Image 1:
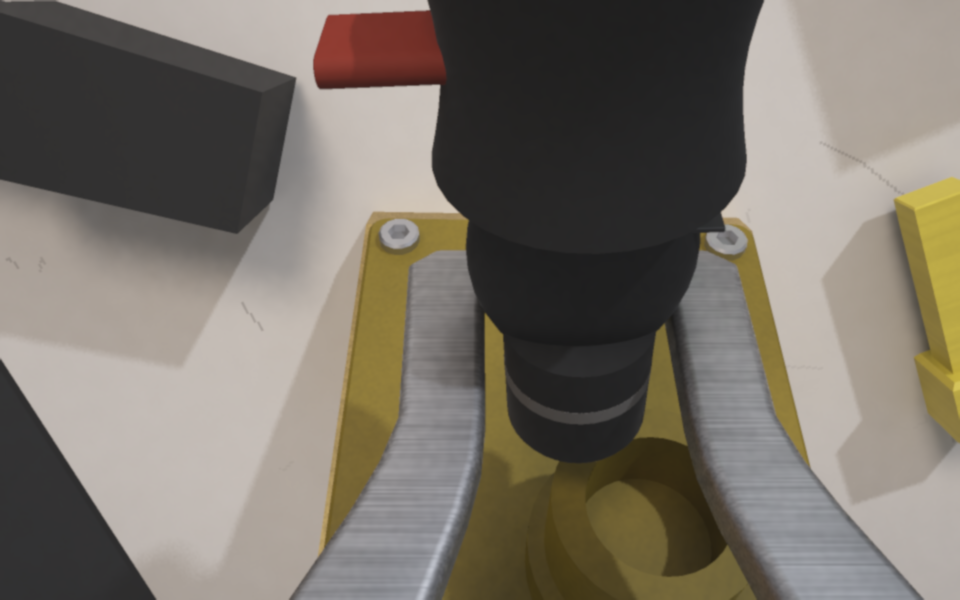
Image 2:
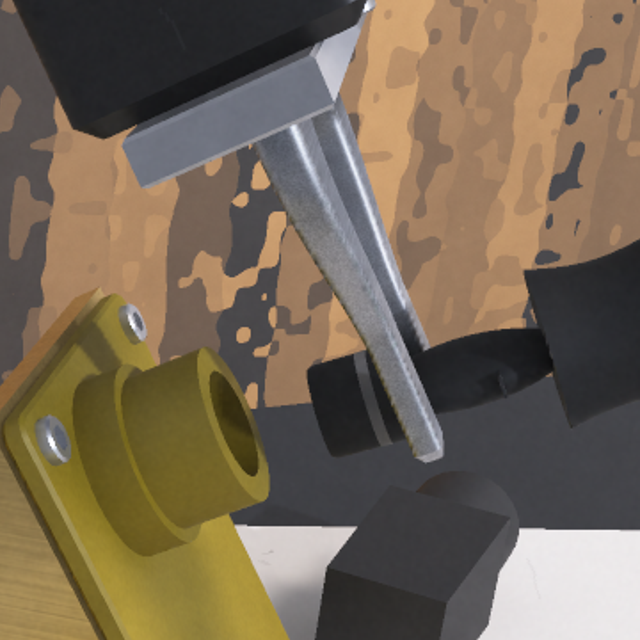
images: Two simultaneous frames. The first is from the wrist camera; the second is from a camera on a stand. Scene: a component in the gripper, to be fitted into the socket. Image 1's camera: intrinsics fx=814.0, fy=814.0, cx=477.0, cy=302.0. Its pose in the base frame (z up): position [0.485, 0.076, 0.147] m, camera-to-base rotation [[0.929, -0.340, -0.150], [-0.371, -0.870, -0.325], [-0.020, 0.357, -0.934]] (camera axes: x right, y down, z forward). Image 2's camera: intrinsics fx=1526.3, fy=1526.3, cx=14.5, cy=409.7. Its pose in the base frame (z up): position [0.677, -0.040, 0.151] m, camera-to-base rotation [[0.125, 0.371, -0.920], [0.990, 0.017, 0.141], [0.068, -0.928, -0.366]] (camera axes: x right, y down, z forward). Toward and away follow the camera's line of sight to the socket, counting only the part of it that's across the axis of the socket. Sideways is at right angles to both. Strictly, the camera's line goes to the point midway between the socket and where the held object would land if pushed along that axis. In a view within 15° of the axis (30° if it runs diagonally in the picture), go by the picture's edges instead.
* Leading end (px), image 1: (575, 408)
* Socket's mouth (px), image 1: (659, 503)
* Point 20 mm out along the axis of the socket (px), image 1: (699, 409)
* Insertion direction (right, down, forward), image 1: [0.00, 0.61, 0.79]
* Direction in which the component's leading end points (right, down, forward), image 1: [0.06, 0.69, 0.72]
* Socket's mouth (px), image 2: (234, 423)
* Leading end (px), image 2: (320, 413)
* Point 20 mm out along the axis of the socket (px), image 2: (367, 372)
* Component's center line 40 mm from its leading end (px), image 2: (602, 333)
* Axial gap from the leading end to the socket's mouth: 9.6 mm
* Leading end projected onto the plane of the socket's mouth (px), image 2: (259, 435)
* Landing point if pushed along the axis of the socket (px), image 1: (566, 451)
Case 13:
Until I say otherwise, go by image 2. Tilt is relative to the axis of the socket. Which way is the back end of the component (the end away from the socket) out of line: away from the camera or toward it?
Away from the camera
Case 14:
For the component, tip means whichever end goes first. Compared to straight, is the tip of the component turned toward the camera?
Yes
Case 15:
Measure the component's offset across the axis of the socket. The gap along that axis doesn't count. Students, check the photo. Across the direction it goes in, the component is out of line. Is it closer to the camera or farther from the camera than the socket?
Farther
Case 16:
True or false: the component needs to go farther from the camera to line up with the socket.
False
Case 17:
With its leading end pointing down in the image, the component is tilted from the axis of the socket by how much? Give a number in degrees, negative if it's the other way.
-5
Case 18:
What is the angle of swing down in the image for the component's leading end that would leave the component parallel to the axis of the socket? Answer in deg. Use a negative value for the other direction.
5
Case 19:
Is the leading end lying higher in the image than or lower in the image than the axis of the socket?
Lower
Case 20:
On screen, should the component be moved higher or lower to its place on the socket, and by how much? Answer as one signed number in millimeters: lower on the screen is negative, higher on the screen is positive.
+3.0 mm
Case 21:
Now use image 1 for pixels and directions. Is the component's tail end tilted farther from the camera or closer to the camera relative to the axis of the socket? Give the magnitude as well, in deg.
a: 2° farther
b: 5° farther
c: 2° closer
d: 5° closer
b
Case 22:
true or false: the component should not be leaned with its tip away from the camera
false
